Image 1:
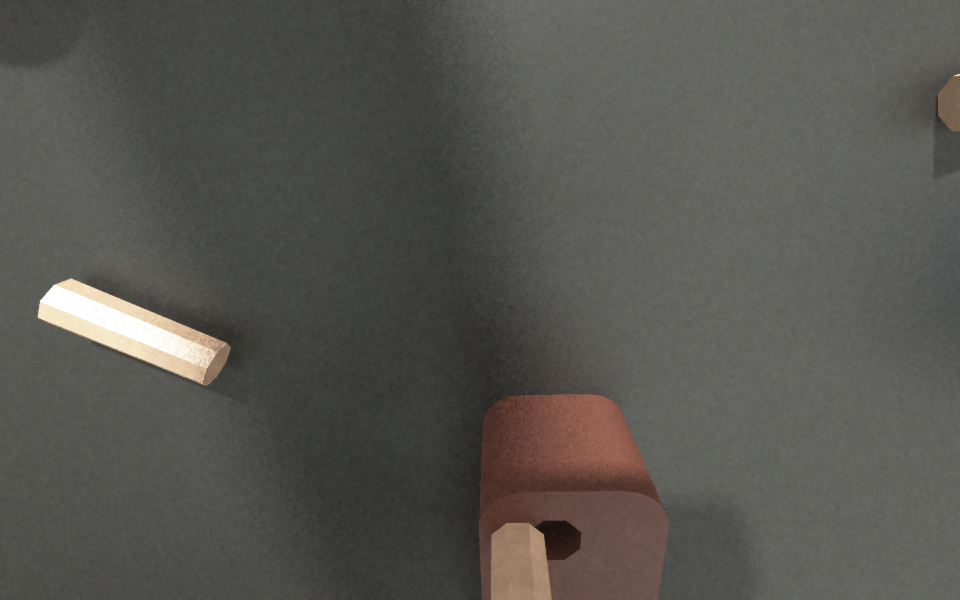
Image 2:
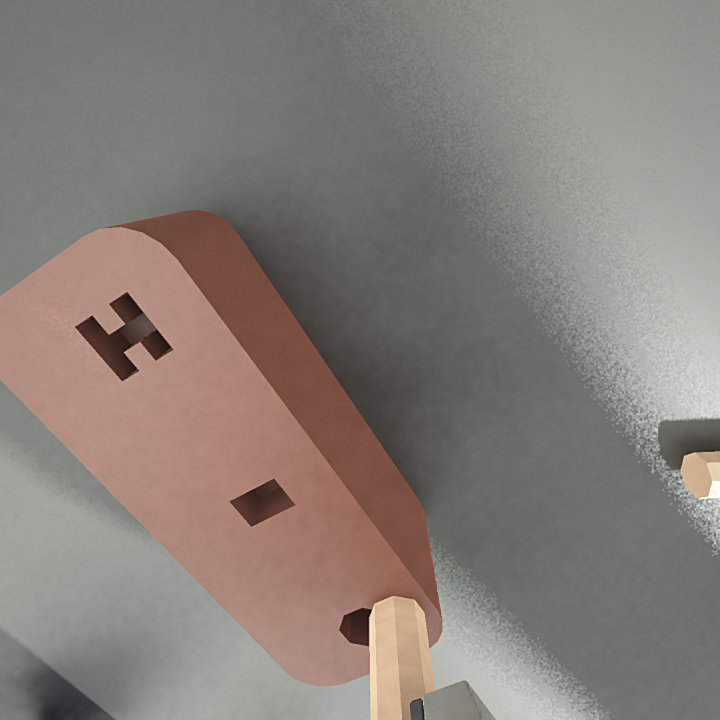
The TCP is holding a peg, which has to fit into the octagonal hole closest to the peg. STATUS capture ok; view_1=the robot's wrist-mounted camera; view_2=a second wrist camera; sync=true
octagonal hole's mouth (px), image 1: (554, 540)
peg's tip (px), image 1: (517, 543)
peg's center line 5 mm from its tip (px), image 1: (519, 572)
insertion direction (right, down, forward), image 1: [0.02, -0.36, 0.93]
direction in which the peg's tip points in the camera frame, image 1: [0.02, -0.34, 0.94]
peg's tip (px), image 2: (396, 615)
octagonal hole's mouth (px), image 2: (366, 627)
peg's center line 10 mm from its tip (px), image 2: (401, 681)
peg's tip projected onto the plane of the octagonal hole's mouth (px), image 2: (396, 614)
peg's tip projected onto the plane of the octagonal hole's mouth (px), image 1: (517, 541)

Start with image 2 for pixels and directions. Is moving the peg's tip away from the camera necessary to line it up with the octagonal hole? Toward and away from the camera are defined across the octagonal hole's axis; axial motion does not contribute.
yes

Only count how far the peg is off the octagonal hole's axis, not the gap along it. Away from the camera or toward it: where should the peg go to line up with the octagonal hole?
Away from it

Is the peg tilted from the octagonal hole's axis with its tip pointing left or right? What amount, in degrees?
1 degree left

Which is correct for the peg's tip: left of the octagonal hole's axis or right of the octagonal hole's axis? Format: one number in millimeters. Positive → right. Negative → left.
4.9

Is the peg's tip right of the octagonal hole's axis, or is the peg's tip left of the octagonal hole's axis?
right

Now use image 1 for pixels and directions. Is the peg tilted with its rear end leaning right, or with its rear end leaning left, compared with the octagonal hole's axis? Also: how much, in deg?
0 degrees

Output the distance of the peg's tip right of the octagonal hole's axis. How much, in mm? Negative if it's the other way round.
-5.6

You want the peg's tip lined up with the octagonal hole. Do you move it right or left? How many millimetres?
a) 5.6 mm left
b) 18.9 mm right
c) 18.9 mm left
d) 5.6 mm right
d
